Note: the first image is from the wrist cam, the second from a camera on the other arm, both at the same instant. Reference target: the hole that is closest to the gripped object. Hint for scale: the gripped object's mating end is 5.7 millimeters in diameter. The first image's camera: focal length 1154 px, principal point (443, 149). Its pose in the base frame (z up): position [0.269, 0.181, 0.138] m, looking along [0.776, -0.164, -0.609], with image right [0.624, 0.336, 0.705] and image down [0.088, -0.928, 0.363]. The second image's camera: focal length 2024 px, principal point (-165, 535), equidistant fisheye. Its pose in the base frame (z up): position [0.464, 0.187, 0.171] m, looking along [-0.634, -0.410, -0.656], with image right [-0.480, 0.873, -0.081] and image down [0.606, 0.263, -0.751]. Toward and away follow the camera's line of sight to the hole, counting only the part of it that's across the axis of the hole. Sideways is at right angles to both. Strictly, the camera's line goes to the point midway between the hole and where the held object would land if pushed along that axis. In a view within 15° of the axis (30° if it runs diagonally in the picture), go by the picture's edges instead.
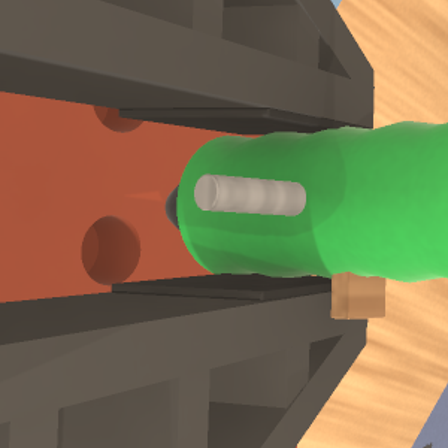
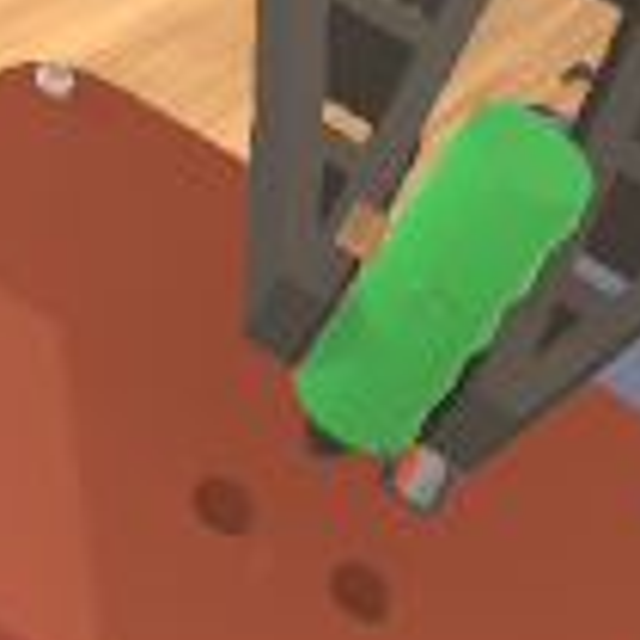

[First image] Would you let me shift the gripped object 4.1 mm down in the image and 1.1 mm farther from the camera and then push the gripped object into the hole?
Not yet. Tilt the gripped object's rear end 2.1° down in the image, pivoting on its leading end. Then make that move, and push it straight in.
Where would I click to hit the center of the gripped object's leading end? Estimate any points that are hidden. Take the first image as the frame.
(180, 207)
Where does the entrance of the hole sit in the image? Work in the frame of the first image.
(111, 250)
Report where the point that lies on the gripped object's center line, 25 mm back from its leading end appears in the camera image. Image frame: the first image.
(402, 201)
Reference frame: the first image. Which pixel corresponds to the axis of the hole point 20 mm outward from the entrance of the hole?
(258, 260)
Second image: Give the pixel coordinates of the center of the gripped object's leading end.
(320, 445)
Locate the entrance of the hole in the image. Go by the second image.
(225, 505)
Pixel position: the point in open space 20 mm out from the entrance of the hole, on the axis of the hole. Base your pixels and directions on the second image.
(320, 354)
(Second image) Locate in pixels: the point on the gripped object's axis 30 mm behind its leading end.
(495, 202)
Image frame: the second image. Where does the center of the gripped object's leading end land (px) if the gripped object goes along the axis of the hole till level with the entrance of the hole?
(268, 523)
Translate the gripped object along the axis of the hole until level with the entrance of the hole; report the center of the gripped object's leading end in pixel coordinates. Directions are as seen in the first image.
(105, 205)
